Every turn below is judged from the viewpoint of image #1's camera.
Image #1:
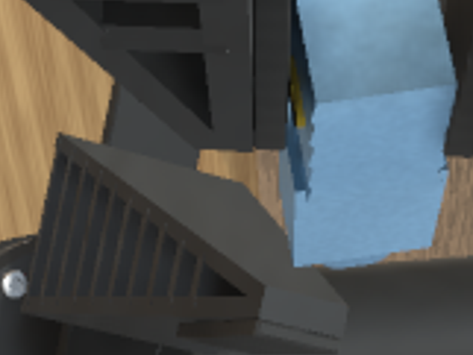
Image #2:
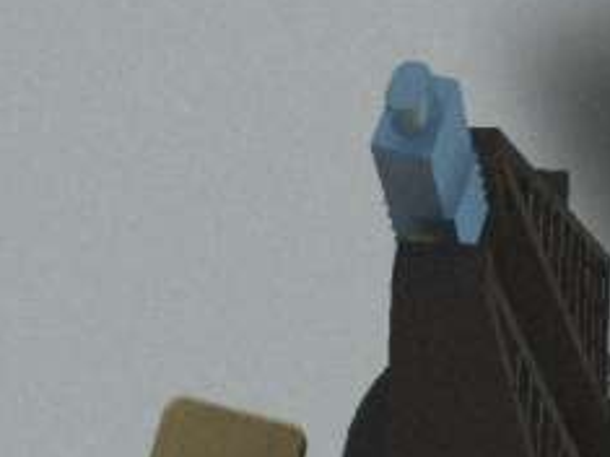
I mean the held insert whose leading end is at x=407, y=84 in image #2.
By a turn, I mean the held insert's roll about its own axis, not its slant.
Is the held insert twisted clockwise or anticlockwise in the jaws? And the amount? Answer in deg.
Anticlockwise, 11°
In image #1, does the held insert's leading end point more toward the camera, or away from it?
Away
